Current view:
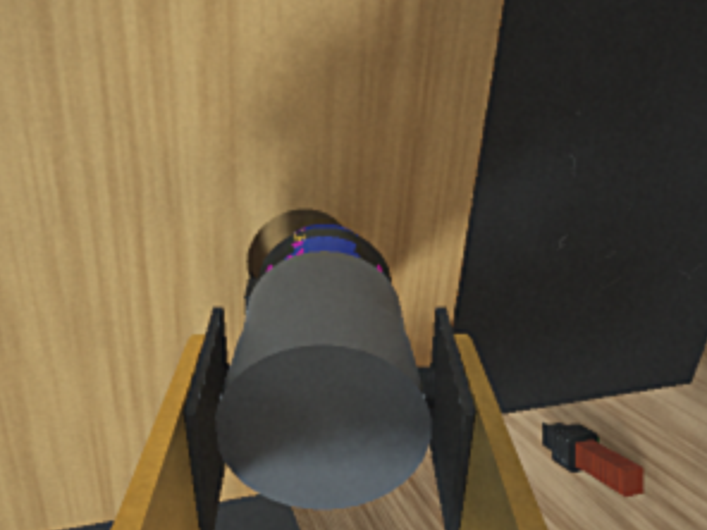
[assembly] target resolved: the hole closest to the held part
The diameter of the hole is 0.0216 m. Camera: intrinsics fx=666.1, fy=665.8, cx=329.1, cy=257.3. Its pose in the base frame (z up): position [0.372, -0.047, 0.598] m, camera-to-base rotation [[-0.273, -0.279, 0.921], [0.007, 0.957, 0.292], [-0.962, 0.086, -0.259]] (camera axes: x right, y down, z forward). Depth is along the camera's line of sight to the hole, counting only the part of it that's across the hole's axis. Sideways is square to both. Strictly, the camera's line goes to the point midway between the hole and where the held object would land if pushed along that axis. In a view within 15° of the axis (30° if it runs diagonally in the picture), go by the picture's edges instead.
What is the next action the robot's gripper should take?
Tilt the held part's back end 14.1° to the right and 6.7° away from the viewer, pivoting on its leading end. Shift the held part 3.7 mm to the left and 3.1 mm toward the viewer. Then guide it straight in.

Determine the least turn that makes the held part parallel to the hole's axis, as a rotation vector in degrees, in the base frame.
[-3, -15, 0]

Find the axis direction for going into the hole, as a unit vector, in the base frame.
[0.98, -0.20, 0.00]

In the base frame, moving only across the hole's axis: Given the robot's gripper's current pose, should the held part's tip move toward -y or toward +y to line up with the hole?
-y

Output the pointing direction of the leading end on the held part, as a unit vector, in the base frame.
[0.94, -0.20, -0.27]

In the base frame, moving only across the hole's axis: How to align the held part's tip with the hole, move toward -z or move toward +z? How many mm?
4.7 mm +z

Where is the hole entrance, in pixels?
[299, 257]

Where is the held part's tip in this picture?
[325, 267]

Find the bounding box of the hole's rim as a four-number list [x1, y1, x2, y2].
[247, 208, 350, 303]

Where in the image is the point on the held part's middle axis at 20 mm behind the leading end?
[324, 322]

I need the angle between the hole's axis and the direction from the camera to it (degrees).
31.1

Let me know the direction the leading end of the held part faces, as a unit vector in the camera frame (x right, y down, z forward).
[0.00, -0.47, 0.88]

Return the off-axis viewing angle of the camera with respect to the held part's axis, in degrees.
29.2

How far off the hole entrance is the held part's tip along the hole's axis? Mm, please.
2.7 mm

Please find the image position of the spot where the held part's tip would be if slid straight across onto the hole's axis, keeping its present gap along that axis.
[302, 264]

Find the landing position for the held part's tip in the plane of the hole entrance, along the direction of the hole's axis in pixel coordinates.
[321, 260]
